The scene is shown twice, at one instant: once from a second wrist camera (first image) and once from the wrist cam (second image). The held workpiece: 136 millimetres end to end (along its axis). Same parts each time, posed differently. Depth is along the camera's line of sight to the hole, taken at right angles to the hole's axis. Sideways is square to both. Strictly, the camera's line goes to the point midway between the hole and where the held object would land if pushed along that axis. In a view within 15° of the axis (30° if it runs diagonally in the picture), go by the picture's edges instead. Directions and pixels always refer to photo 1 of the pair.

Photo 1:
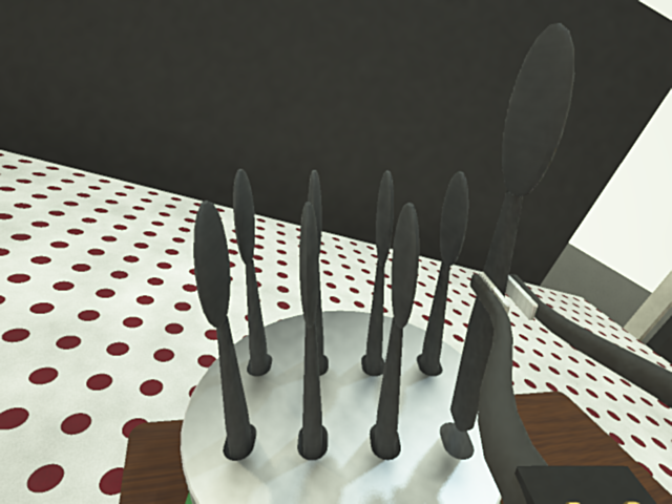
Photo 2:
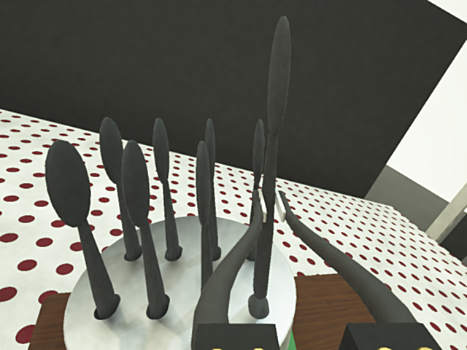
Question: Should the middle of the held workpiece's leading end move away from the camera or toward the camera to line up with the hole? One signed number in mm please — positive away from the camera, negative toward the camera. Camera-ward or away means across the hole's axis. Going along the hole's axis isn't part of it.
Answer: 0.0
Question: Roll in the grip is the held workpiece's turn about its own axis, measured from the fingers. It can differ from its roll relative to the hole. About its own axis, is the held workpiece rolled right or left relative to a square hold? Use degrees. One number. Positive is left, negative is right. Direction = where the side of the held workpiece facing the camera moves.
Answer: 0
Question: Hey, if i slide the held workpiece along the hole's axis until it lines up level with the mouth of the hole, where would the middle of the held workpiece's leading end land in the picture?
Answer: (456, 440)

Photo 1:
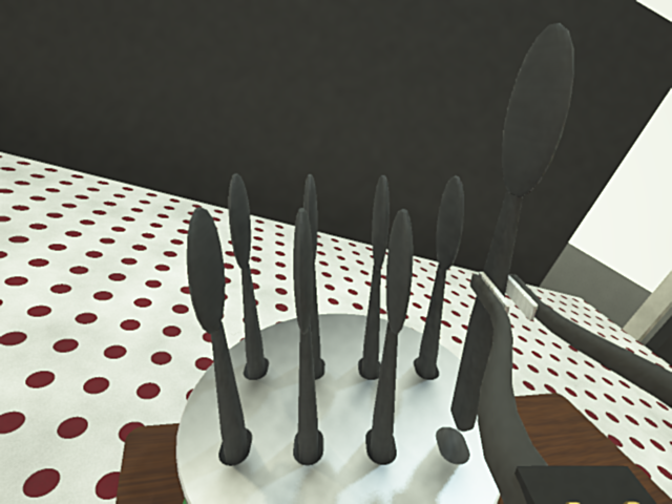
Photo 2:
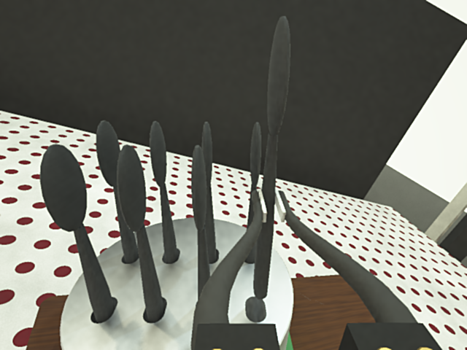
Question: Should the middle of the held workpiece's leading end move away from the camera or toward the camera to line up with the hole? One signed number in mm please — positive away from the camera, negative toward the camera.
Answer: -1.7
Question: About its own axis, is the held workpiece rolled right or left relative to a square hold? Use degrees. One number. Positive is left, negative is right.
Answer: 0
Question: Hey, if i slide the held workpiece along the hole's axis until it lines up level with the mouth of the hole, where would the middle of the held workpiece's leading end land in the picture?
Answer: (456, 442)

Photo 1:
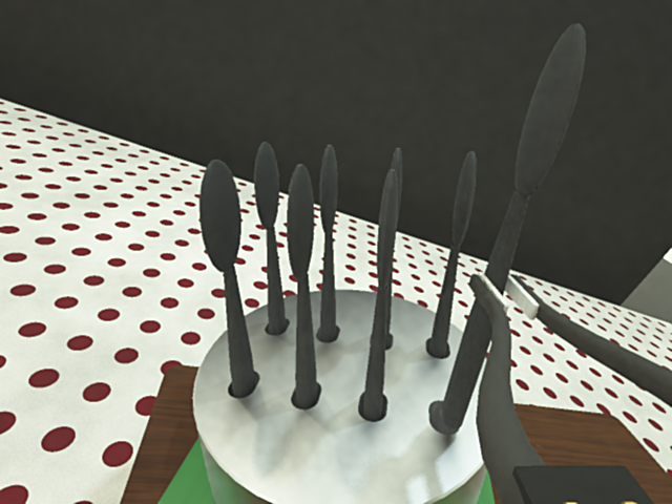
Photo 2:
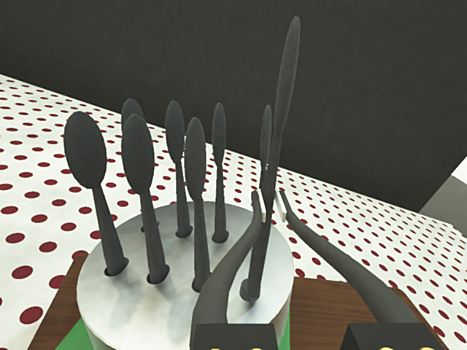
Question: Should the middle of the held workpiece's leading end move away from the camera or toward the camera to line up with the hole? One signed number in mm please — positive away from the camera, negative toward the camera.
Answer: 3.5
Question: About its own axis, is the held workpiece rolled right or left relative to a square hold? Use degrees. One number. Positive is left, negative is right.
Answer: 12
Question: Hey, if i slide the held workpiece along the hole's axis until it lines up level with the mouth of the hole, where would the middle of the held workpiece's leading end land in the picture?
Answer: (448, 425)

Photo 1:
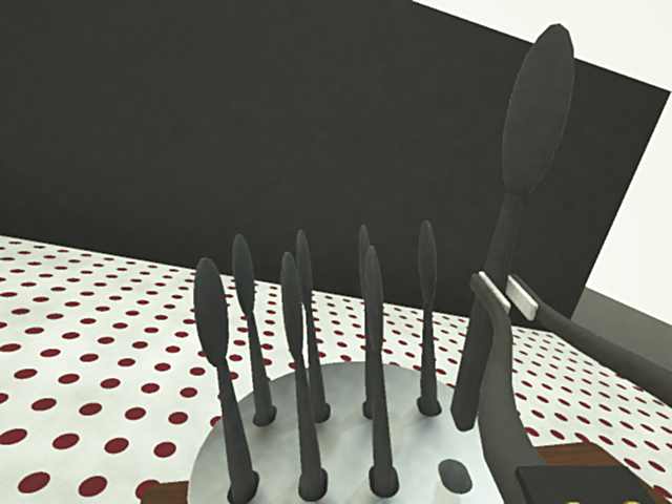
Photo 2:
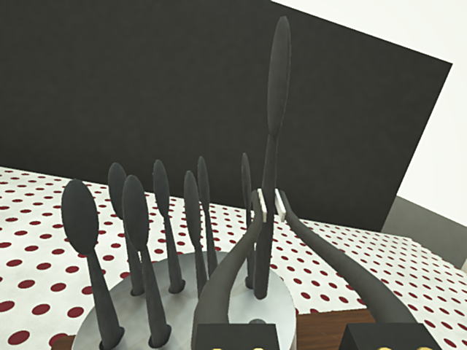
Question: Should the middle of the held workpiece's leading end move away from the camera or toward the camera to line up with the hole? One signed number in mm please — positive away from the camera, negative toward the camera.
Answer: -1.6
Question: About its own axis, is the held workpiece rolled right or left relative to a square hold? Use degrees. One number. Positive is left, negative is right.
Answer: 0
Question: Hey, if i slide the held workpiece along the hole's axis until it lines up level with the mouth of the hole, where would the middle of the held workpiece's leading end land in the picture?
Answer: (459, 473)

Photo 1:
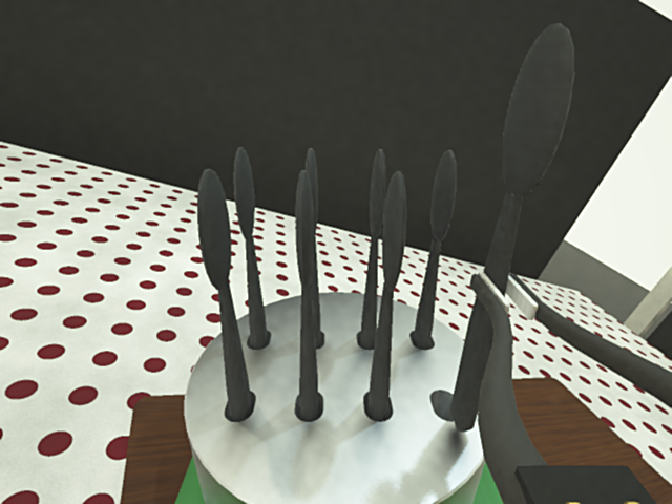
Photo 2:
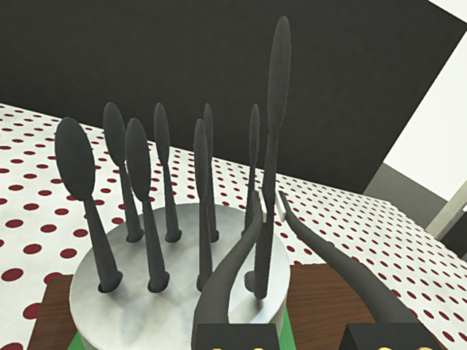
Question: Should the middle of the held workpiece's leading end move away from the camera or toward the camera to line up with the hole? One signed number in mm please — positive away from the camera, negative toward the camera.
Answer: 10.1
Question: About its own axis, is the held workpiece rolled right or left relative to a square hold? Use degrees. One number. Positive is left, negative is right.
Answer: 0
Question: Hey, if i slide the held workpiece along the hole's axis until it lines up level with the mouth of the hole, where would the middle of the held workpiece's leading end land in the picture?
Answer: (459, 428)

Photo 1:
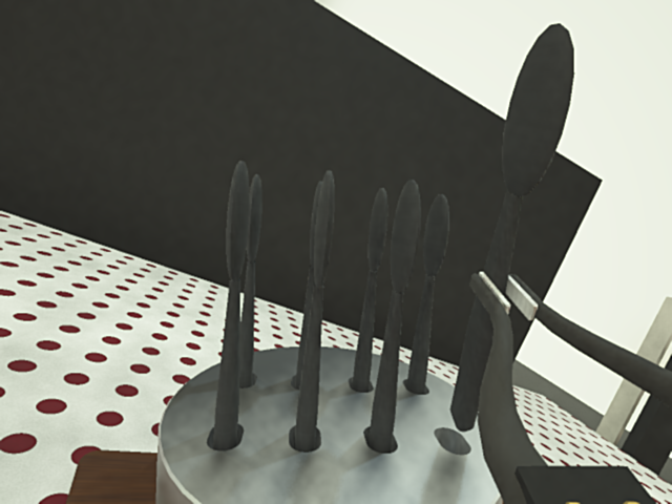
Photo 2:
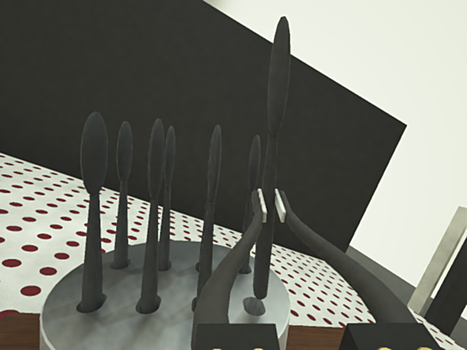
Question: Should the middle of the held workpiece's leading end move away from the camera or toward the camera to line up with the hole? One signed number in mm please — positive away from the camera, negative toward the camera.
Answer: -1.2
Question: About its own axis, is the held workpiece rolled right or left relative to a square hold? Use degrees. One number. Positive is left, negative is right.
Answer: 0
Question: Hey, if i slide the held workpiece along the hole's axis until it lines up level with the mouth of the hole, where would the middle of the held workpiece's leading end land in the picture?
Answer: (457, 440)
